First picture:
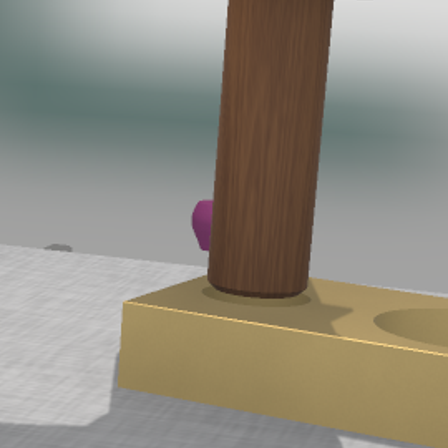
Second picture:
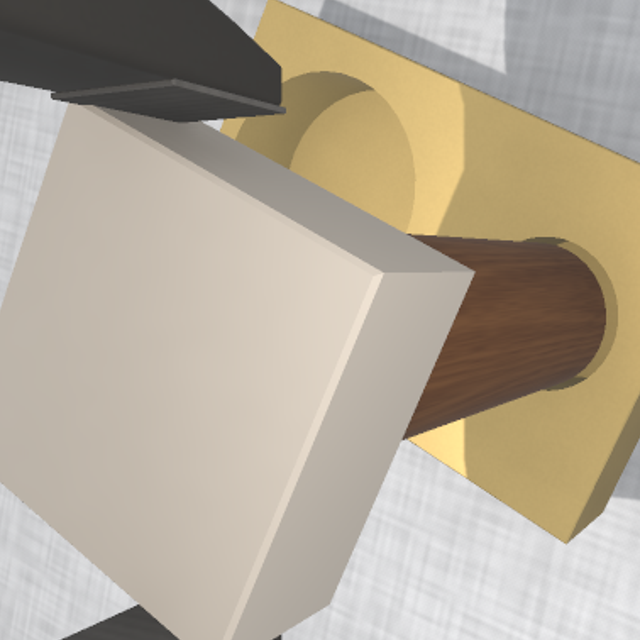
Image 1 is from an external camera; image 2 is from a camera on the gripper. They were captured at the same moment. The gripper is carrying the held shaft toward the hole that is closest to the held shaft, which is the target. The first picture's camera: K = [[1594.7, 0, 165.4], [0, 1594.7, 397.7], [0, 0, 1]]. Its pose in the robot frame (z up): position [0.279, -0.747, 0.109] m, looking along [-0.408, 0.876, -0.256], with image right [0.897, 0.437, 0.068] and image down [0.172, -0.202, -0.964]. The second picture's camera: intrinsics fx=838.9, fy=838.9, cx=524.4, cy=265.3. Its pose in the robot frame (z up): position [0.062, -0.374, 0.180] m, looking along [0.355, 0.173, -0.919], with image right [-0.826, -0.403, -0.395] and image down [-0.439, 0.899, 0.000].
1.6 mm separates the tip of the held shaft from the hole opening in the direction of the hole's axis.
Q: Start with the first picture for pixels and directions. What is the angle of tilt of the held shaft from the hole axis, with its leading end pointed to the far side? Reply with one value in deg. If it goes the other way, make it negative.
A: 0
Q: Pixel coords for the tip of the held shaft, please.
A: [256, 289]
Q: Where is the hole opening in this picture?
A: [256, 295]
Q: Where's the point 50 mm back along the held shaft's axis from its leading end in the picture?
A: [271, 109]
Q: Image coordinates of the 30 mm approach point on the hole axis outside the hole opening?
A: [265, 188]
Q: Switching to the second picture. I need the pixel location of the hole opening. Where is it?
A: [544, 313]
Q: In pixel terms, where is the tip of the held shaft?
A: [541, 313]
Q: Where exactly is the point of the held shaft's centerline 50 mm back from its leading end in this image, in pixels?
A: [410, 332]
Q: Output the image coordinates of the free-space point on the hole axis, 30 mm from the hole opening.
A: [477, 322]
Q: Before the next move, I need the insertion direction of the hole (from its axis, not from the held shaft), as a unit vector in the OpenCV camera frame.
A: [0.40, 0.00, 0.92]
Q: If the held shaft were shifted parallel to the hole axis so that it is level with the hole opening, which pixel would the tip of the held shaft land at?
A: [544, 313]
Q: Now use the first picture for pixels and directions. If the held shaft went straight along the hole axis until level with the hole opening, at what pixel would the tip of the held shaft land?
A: [256, 295]
